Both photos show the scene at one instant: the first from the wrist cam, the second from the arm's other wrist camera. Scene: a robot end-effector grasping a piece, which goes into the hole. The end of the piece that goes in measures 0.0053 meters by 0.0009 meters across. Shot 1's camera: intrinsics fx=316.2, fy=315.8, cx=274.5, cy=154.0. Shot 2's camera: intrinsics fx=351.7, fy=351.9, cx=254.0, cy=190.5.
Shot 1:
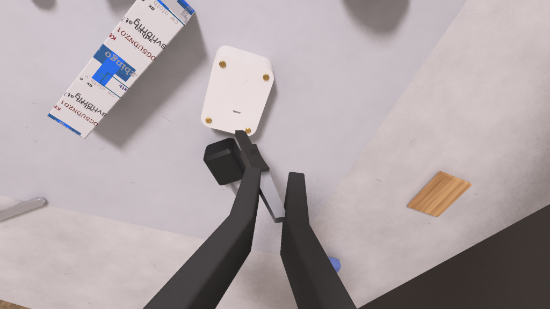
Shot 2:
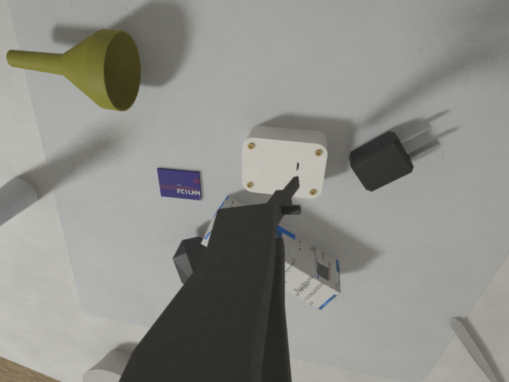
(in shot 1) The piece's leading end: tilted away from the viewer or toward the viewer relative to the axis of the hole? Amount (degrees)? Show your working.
Leading end at [239, 130]
50 mm back along its center line: [257, 169]
If it were straight, that would be at [235, 183]
The difference has a component of 13.4 px toward the viewer
At about 1.57 px/mm, that's 13.4 / 1.57 = 8.5 mm
Its rear end leans asin(8.5 / 50) = 10° that way, so its leading end points away from the viewer
=> 10° away
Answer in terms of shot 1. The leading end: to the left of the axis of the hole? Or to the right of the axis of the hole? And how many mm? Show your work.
Leading end at [239, 130], hole at [237, 112]
Gap along the axis ≈ 20.6 mm
Pushed straight in, it lands at [240, 114]
Its miss has a component of 3.1 px to the right
Scale that way ≈ 1.49 px/mm
Offset = 3.1 / 1.49 = 2.1 mm
=> 2.1 mm right
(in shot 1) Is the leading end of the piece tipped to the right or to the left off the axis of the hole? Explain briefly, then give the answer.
Leading end at [239, 130]
50 mm back along its center line: [257, 169]
If it were straight, that would be at [235, 183]
The difference has a component of 20.1 px to the right
At about 2.03 px/mm, that's 20.1 / 2.03 = 9.9 mm
Its rear end leans asin(9.9 / 50) = 11° that way, so its leading end points to the left
=> Left
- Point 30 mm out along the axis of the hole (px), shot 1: [235, 136]
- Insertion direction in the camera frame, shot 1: [-0.06, -0.58, 0.81]
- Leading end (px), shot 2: [298, 179]
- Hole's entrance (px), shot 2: [297, 166]
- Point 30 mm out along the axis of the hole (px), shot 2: [294, 191]
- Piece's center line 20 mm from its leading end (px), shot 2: [288, 191]
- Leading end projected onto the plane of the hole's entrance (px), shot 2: [300, 163]
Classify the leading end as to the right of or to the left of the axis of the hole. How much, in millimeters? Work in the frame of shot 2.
1.2 mm right
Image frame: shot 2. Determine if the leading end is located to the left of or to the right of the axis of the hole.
Right
